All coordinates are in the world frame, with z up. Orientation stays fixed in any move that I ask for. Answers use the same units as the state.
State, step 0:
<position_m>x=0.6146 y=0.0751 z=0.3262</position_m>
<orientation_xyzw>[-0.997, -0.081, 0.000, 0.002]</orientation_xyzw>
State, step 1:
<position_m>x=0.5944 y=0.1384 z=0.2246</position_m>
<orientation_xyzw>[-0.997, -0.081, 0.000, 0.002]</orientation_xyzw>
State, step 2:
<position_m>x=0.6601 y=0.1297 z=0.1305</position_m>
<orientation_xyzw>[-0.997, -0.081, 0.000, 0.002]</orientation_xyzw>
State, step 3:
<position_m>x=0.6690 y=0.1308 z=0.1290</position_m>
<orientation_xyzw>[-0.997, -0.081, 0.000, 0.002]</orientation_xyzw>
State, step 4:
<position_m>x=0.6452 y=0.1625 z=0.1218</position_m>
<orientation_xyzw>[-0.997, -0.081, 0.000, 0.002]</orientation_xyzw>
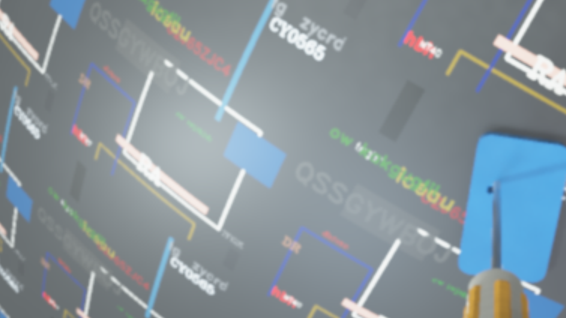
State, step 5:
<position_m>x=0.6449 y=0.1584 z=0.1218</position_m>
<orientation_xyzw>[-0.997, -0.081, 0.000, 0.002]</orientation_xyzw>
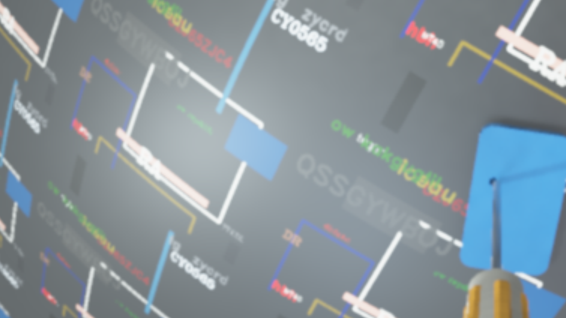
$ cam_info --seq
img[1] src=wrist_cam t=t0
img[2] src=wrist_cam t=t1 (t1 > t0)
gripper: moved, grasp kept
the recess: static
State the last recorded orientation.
[-0.997, -0.081, 0.000, 0.002]
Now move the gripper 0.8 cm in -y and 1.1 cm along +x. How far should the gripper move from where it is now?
x=0.0110 y=-0.0080 z=0.0000
